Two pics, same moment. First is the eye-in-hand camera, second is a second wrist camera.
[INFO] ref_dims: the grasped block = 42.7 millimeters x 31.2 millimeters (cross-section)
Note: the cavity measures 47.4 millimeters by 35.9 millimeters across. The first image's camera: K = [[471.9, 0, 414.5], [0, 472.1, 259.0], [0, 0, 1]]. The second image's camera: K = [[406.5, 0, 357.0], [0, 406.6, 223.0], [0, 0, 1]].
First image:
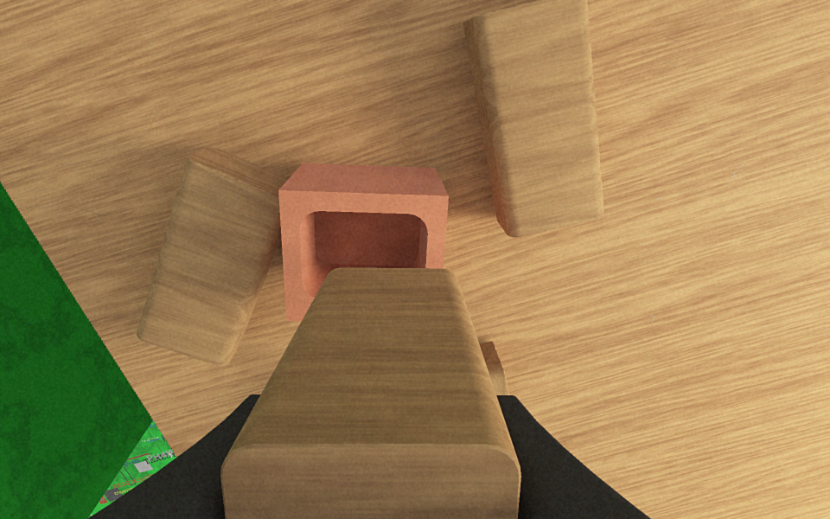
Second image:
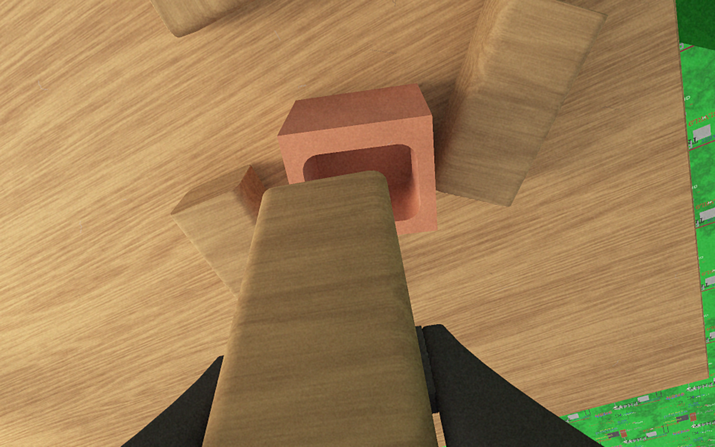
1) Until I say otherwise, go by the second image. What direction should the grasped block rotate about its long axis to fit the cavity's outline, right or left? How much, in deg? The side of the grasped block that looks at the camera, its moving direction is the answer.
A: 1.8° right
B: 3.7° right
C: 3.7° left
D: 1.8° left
A

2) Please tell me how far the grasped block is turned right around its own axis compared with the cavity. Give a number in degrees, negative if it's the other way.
-1.8

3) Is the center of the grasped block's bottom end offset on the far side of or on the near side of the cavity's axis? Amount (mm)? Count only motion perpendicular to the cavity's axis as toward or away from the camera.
Near side, 4.5 mm

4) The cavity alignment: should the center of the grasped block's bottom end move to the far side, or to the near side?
Far side

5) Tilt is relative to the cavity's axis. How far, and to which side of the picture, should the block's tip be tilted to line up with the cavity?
3.9° to the right

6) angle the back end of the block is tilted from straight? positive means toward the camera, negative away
-6.0°
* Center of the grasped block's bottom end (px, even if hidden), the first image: (391, 313)
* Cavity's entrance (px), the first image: (364, 258)
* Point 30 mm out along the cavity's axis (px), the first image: (359, 292)
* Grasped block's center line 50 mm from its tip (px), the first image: (384, 397)
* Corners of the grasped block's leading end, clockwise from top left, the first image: (325, 268), (457, 269), (454, 356), (329, 355)
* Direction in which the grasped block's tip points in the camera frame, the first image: [-0.01, -0.26, 0.96]
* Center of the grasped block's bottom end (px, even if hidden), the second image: (330, 215)
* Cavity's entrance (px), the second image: (362, 189)
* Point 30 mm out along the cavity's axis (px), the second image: (362, 226)
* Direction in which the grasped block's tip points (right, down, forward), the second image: [-0.05, -0.62, 0.79]
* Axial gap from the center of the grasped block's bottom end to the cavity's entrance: 30.8 mm
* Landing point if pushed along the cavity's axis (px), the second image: (335, 177)
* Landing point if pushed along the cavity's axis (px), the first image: (391, 275)

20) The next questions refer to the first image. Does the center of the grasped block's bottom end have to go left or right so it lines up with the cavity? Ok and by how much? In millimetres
Left, 10.6 mm

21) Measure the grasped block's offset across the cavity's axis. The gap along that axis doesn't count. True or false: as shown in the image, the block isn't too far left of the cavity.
True
